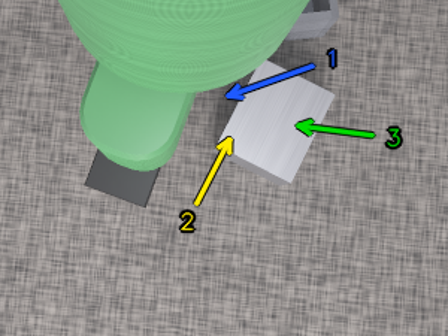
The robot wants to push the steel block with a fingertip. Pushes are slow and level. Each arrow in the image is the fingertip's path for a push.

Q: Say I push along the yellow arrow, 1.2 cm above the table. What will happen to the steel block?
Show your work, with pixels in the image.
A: The push goes from [196, 203] to [229, 139].
In the image, it goes mostly up.
The center of mass is at [271, 124].
The push's line passes left of the center of mass.
Pushing up, left of the center of mass, turns it clockwise.
Answer: It slides, and turns clockwise by about 15° (seen from above).
